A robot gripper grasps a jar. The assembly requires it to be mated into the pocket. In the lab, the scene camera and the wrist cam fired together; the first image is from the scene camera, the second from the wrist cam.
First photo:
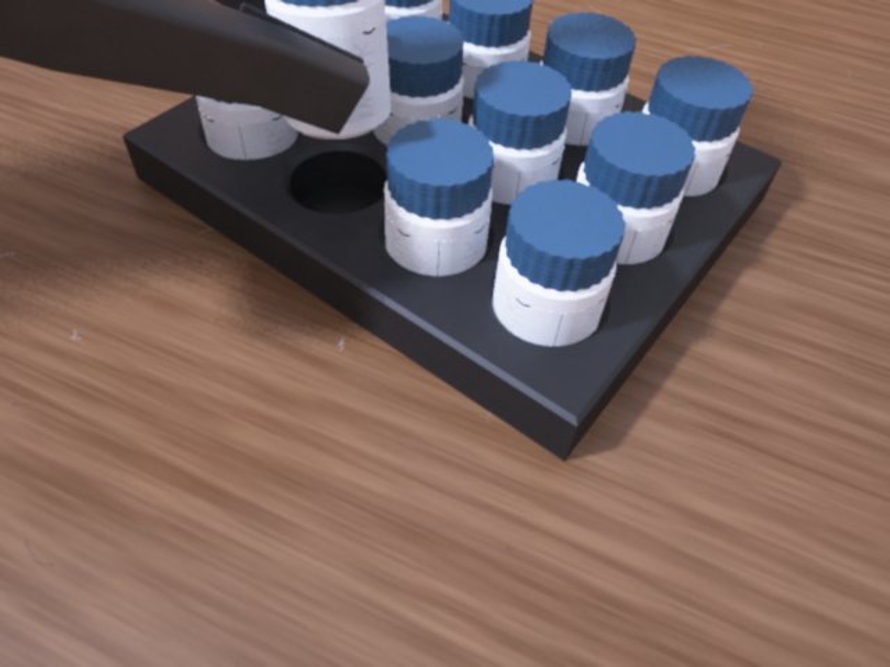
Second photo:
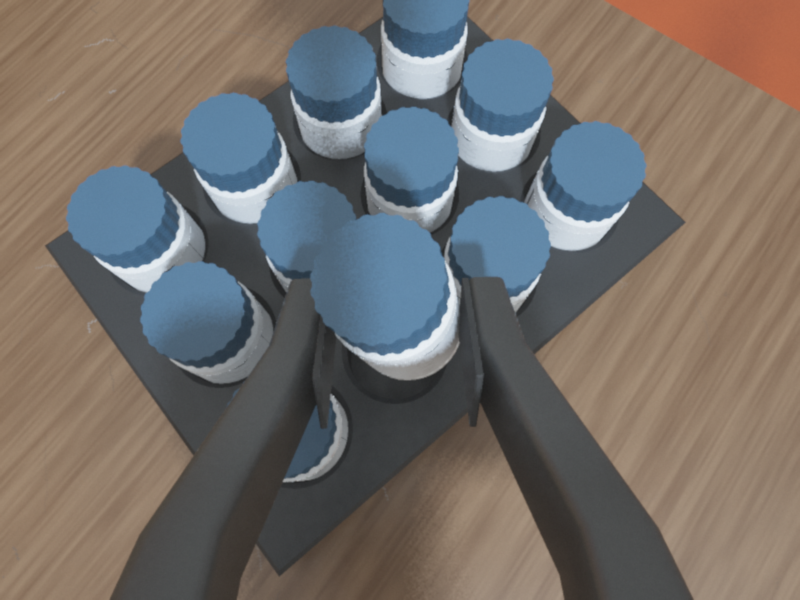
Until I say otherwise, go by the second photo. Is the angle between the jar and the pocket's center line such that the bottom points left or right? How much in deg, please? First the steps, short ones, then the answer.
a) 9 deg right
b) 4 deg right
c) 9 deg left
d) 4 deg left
Bottom at (409, 327)
30 mm back along its center line: (391, 300)
If it were straight, that would be at (411, 298)
The difference has a component of 19.7 px left
At about 4.13 px/mm, that's 19.7 / 4.13 = 4.8 mm
Its rear end leans asin(4.8 / 30) = 9° that way, so its bottom points right
Answer: a
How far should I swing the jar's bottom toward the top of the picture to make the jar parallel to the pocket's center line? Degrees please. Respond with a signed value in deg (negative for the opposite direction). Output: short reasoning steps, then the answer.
Bottom at (409, 327)
30 mm back along its center line: (391, 300)
If it were straight, that would be at (411, 298)
The difference has a component of 1.7 px toward the bottom of the picture
At about 3.96 px/mm, that's 1.7 / 3.96 = 0.4 mm
Its rear end leans asin(0.4 / 30) = 1° that way, so its bottom points toward the top of the picture
Answer: -1
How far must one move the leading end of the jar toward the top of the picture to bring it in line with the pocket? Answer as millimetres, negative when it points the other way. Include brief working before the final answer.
Bottom at (409, 327), pocket at (395, 349)
Gap along the axis ≈ 25.6 mm
Pushed straight in, it lands at (407, 345)
Its miss has a component of 4.0 px toward the top of the picture
Scale that way ≈ 2.94 px/mm
Offset = 4.0 / 2.94 = 1.4 mm
Answer: -1.4
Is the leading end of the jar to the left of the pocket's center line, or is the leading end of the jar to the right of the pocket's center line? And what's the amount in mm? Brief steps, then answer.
Bottom at (409, 327), pocket at (395, 349)
Gap along the axis ≈ 25.6 mm
Pushed straight in, it lands at (407, 345)
Its miss has a component of 12.7 px right
Scale that way ≈ 3.0 px/mm
Offset = 12.7 / 3.0 = 4.2 mm
Answer: right, 4.2 mm
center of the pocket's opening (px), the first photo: (338, 176)
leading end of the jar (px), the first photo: (338, 117)
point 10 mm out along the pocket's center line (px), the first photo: (336, 151)
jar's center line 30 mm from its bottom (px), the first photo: (327, 12)
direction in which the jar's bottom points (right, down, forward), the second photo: [0.16, 0.27, 0.95]
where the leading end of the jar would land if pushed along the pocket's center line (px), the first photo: (344, 184)
